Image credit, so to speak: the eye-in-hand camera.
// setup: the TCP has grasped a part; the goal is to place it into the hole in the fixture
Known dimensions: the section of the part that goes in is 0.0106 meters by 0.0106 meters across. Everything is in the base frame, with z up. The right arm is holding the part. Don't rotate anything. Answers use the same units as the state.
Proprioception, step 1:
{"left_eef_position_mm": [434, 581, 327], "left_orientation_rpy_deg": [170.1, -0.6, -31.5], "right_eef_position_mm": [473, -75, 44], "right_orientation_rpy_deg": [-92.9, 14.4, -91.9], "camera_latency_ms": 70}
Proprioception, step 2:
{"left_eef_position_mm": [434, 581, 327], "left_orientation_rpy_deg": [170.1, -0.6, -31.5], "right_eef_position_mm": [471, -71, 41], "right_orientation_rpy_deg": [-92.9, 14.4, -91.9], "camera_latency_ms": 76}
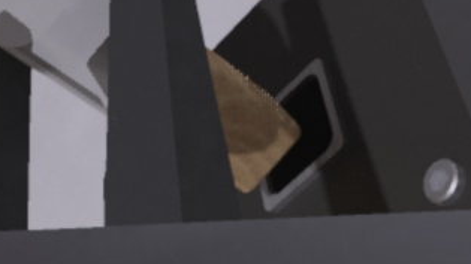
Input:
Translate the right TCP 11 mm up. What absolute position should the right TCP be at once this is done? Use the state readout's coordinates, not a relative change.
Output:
[471, -71, 52]

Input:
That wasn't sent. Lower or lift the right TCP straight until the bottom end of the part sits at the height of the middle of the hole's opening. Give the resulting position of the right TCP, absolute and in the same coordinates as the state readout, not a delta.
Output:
[471, -71, 36]
